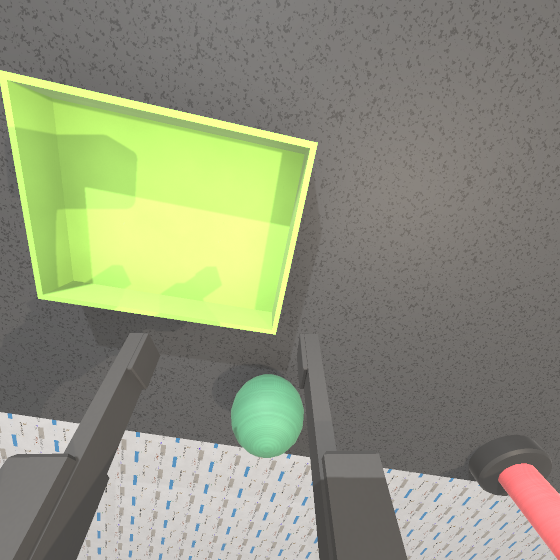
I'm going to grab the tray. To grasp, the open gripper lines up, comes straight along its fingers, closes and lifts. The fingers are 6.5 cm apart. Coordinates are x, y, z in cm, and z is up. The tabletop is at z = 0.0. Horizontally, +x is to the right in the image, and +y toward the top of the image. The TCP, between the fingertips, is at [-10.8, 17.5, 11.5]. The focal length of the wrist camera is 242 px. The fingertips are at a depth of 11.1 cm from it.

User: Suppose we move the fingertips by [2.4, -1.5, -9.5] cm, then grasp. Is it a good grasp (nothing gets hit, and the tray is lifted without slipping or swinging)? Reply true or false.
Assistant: true
